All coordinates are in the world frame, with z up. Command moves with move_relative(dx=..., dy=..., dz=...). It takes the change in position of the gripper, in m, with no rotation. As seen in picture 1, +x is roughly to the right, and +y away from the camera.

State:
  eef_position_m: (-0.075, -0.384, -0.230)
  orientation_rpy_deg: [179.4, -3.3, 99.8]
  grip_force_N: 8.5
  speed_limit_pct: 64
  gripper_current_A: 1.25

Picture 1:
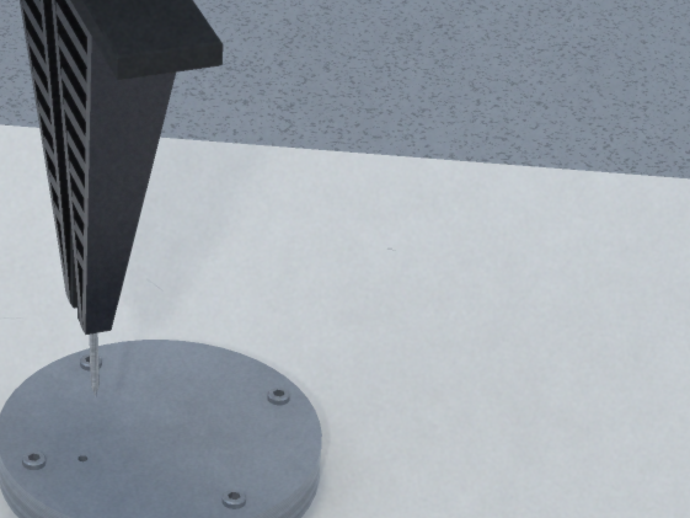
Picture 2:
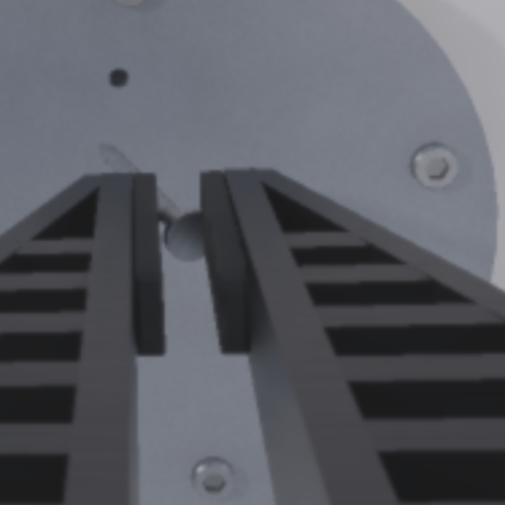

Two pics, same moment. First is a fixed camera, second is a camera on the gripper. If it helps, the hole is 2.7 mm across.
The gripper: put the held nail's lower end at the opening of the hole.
move_relative(dx=-0.003, dy=0.003, dz=-0.022)
